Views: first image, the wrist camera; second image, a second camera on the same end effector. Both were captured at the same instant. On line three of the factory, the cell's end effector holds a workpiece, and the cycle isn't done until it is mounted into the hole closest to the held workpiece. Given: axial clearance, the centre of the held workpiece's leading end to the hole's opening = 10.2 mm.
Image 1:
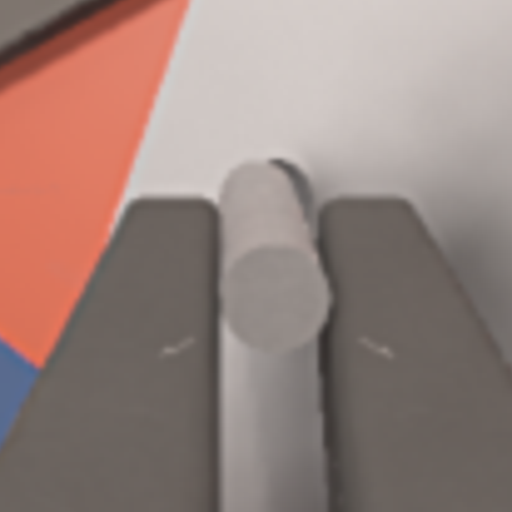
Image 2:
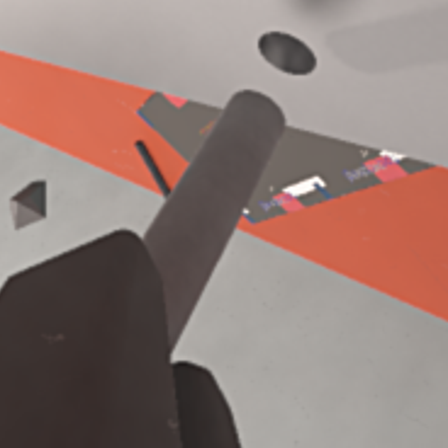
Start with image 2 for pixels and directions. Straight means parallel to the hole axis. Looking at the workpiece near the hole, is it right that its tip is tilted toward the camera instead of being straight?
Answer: No
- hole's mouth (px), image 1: (275, 197)
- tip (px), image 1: (257, 197)
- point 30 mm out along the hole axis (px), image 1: (214, 198)
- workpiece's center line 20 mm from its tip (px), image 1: (263, 233)
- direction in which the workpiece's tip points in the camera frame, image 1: [0.00, -0.12, 0.99]
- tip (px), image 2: (256, 115)
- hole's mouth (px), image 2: (286, 53)
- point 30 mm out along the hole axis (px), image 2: (182, 268)
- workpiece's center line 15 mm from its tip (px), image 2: (205, 205)
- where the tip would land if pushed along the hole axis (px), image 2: (286, 53)
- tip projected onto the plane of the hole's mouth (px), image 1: (275, 197)

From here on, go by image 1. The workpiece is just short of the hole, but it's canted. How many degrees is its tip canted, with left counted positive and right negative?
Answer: +12°

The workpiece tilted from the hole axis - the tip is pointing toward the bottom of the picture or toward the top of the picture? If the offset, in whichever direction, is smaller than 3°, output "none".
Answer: up

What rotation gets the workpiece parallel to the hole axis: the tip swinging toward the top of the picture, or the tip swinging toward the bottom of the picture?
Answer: down
